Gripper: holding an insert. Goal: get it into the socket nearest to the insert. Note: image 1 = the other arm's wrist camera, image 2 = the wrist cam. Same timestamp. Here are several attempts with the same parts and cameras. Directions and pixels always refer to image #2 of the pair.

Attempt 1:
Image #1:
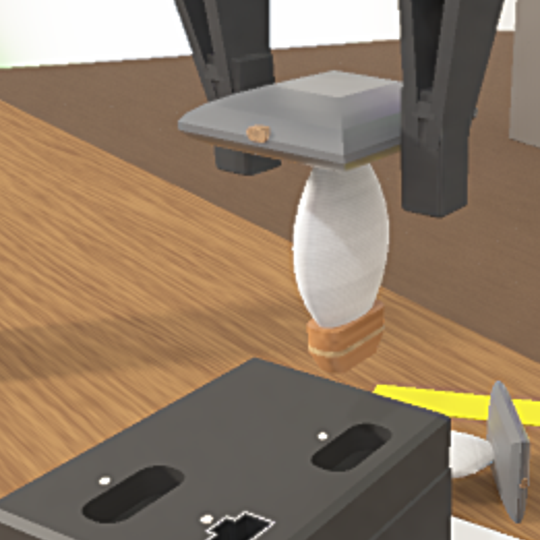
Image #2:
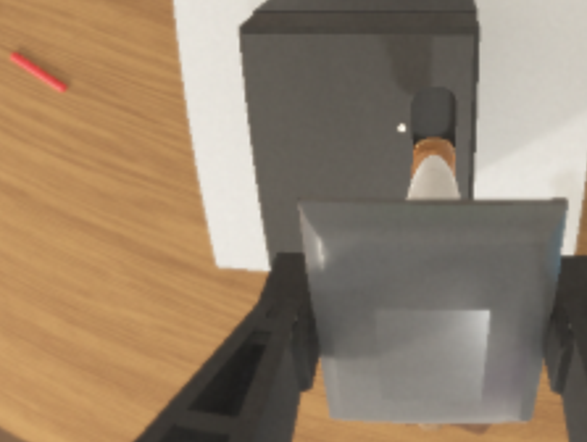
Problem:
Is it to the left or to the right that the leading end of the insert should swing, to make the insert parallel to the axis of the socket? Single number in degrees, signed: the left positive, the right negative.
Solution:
0
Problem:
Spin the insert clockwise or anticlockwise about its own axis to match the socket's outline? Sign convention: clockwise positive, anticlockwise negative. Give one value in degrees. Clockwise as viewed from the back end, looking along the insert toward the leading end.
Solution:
0
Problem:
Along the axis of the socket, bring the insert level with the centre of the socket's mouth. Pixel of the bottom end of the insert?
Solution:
(434, 127)

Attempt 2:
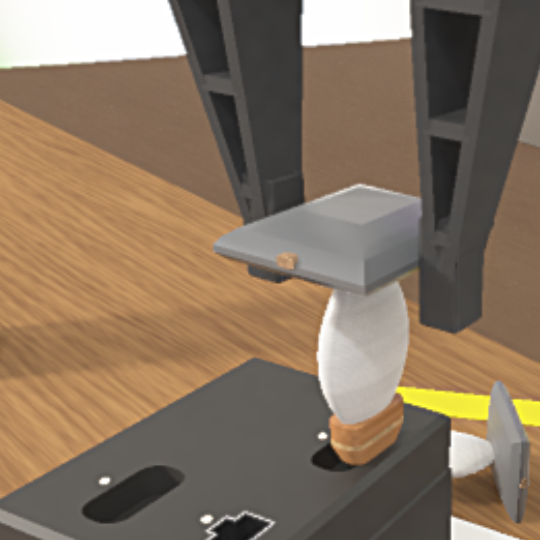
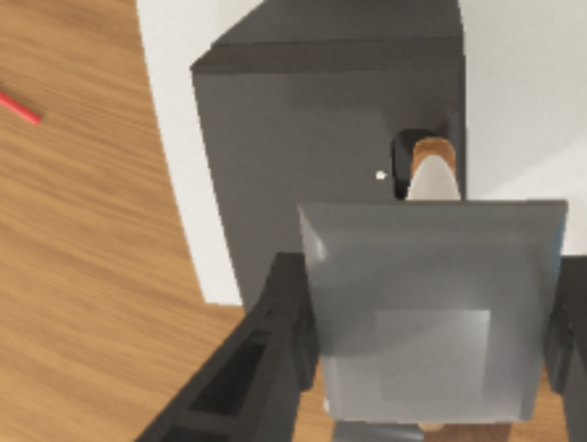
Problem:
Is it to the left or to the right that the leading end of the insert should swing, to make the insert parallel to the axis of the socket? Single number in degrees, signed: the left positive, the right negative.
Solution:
0
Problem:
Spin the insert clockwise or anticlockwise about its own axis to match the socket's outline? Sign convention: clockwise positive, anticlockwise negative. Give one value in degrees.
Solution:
-2
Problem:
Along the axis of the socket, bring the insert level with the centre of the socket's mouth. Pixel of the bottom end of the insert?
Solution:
(433, 169)

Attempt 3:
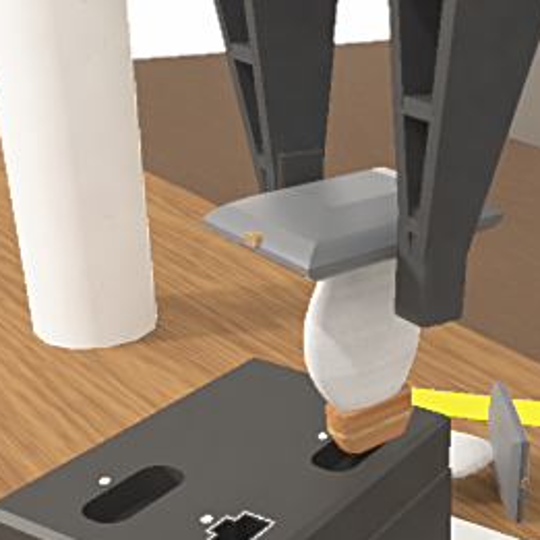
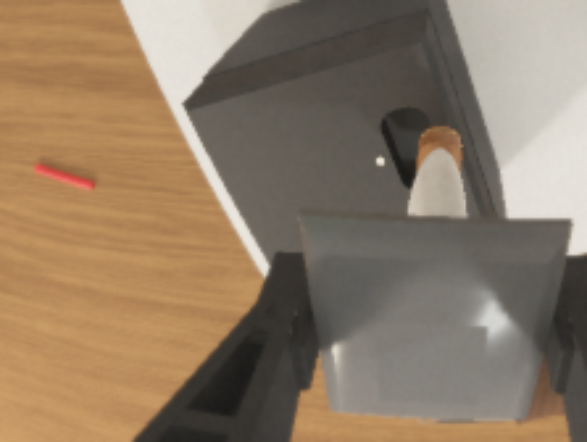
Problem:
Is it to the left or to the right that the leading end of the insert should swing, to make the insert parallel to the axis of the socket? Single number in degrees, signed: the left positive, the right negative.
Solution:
1
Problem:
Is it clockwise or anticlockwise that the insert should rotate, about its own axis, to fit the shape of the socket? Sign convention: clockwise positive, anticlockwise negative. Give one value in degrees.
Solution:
-19
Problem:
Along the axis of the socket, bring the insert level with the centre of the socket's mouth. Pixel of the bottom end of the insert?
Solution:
(439, 146)

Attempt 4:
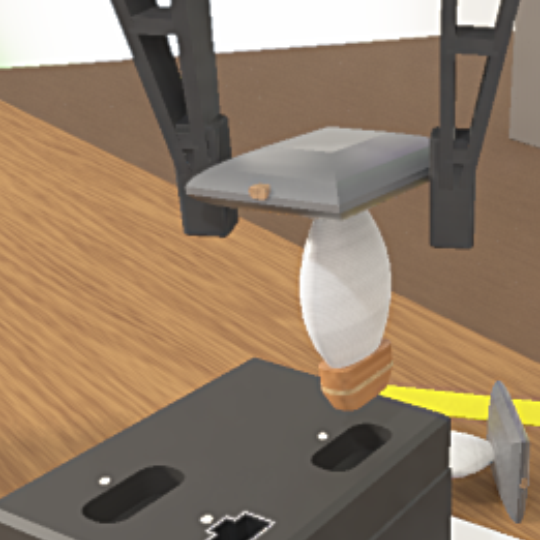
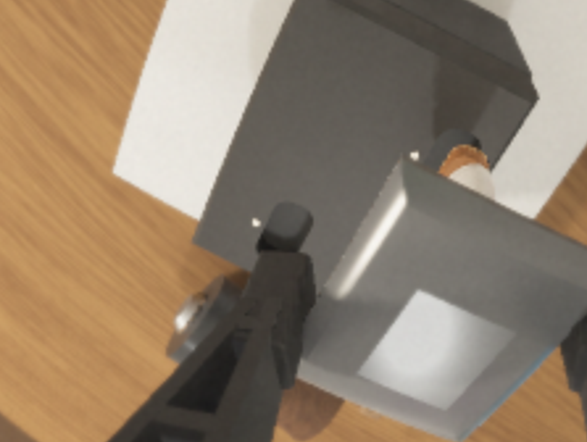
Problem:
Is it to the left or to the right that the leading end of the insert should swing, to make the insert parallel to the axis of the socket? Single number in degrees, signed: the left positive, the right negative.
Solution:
4
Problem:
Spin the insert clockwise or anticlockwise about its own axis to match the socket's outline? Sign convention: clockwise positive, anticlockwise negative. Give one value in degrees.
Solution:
0
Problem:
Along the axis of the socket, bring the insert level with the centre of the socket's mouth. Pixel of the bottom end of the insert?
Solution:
(452, 152)

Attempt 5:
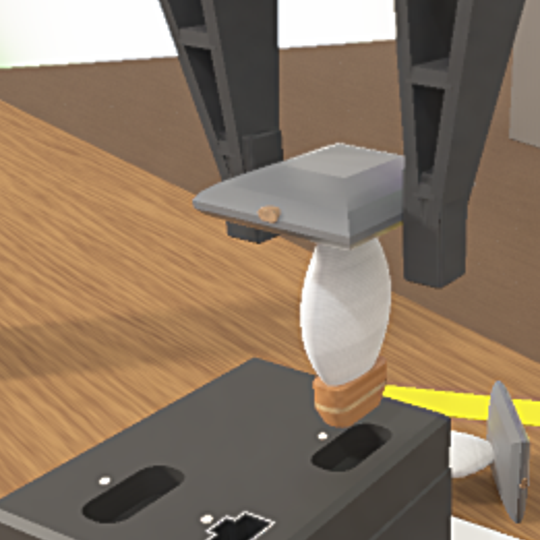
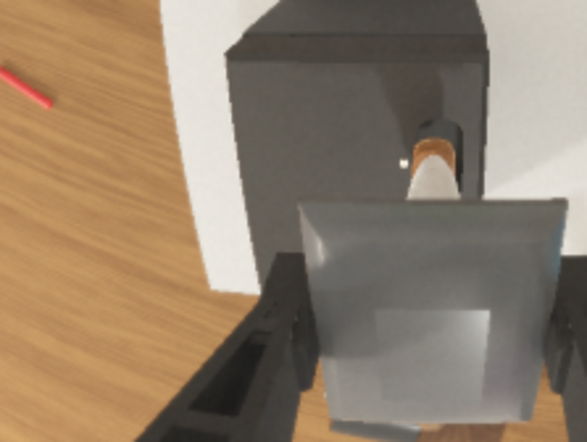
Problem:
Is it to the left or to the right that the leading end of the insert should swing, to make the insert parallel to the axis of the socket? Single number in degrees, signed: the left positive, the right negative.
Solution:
0
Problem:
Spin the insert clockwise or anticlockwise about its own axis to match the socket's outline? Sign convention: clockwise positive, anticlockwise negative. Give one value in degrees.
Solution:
0
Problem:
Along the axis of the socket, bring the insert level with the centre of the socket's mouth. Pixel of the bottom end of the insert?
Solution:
(434, 154)

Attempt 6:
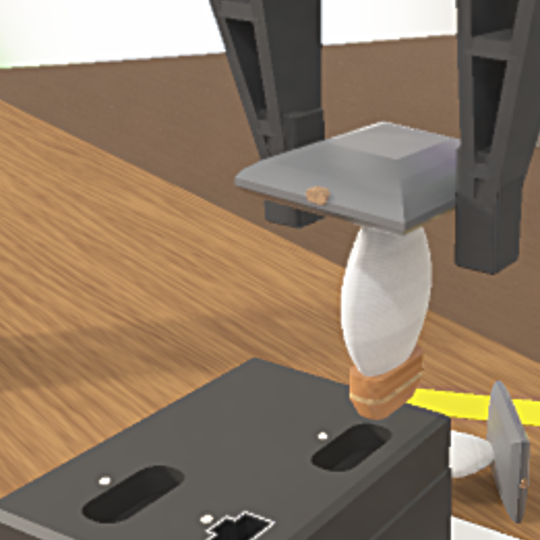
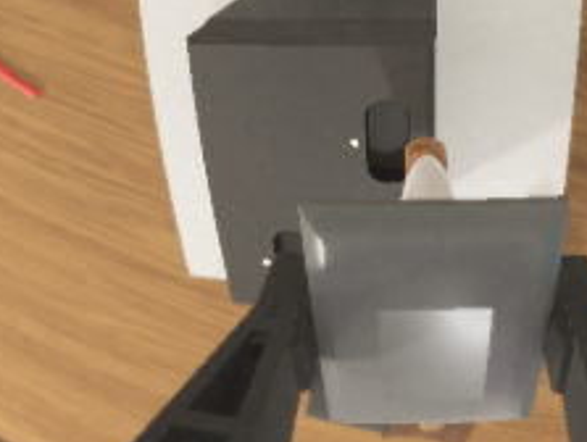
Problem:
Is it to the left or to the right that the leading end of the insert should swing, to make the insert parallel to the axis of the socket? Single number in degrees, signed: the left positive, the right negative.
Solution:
-2
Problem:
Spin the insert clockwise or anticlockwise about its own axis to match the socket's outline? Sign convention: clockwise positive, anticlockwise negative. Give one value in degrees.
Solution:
0
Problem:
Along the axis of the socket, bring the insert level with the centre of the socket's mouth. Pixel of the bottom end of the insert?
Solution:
(426, 142)
